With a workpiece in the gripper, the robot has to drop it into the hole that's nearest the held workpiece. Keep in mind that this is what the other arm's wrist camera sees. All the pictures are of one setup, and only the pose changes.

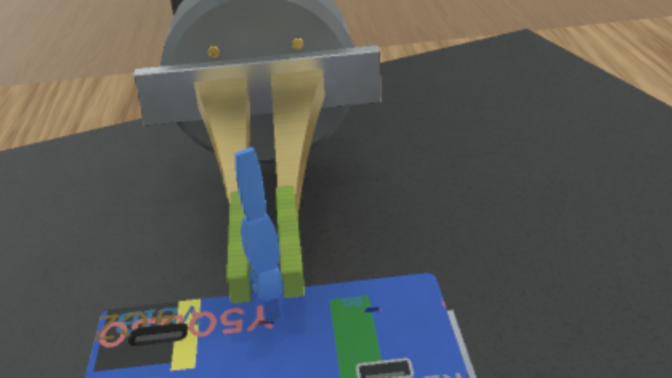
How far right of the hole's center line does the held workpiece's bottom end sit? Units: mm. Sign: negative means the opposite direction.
2.3
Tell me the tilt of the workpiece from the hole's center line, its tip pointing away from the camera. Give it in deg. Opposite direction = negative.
0.3
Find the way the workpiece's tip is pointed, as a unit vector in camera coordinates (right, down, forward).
[0.11, 0.87, 0.47]

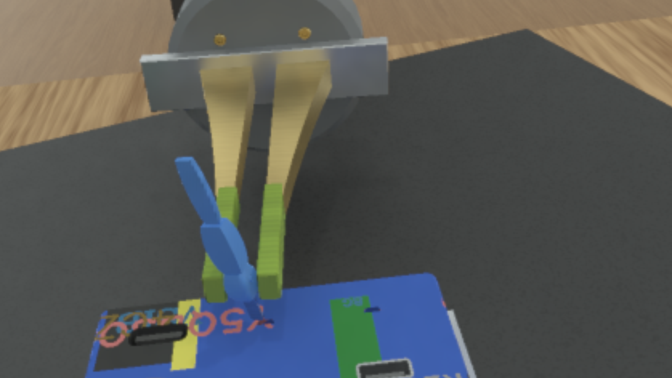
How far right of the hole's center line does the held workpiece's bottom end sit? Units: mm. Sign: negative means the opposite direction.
-1.6
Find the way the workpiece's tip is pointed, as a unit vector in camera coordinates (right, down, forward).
[0.30, 0.83, 0.46]

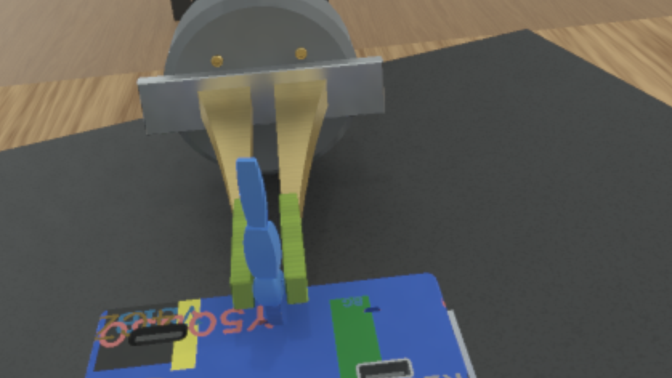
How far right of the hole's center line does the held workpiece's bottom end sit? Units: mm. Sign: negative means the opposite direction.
2.9
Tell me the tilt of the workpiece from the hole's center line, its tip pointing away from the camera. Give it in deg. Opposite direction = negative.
2.3
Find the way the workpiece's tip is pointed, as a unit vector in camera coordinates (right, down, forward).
[0.11, 0.86, 0.51]
